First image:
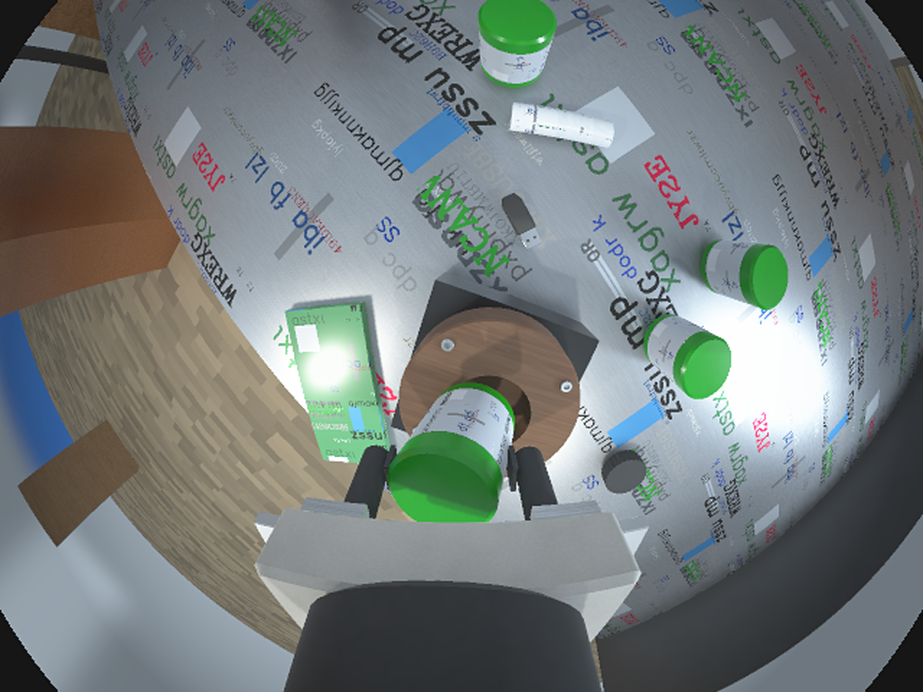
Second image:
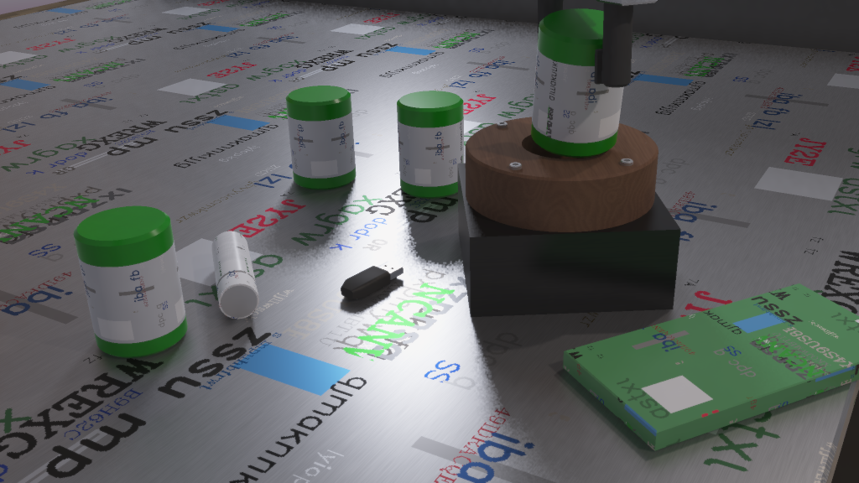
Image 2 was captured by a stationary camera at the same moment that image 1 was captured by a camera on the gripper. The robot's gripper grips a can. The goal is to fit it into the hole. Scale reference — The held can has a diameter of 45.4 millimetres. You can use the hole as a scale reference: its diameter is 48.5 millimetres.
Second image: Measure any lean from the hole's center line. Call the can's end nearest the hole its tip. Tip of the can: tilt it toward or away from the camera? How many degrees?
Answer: Toward, 9°

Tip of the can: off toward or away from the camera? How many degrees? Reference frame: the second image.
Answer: Away, 9°

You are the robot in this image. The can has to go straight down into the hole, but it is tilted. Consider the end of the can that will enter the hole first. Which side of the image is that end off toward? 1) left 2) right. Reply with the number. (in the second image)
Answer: 1

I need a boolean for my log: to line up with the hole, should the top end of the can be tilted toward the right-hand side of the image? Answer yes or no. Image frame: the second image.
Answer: no

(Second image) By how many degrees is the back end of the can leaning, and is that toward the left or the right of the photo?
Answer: 3°, toward the right.

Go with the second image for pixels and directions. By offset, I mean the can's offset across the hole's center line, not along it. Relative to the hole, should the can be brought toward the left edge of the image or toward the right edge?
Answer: It should be brought toward the left edge.

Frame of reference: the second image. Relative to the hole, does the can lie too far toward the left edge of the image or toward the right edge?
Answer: It lies too far toward the right edge.

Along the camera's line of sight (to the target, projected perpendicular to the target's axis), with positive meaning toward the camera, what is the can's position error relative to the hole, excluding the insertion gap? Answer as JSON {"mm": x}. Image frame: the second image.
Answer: {"mm": 7}

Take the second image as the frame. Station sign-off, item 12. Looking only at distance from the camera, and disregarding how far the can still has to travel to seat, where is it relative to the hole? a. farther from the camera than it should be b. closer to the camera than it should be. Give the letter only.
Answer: b
